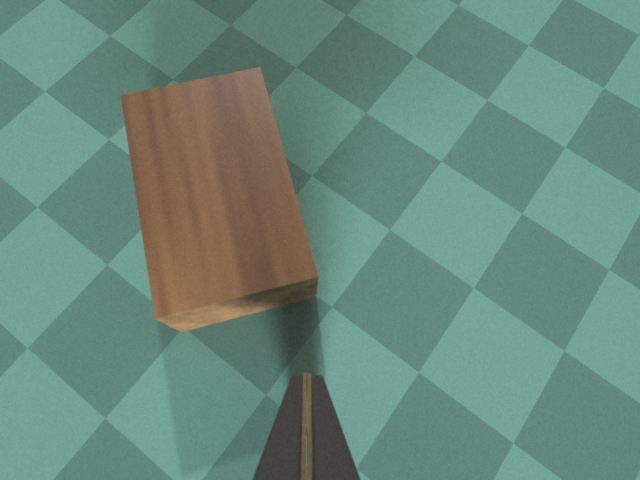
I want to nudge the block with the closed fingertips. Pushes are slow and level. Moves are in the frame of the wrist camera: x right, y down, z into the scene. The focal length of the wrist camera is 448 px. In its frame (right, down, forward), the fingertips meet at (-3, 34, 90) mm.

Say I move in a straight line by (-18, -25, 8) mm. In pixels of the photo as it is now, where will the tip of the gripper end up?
(223, 278)

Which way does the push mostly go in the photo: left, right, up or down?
up

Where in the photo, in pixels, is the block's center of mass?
(221, 198)

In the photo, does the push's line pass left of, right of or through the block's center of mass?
Left of it

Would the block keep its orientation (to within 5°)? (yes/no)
no

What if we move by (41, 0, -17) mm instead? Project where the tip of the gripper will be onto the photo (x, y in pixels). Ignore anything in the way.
(557, 446)
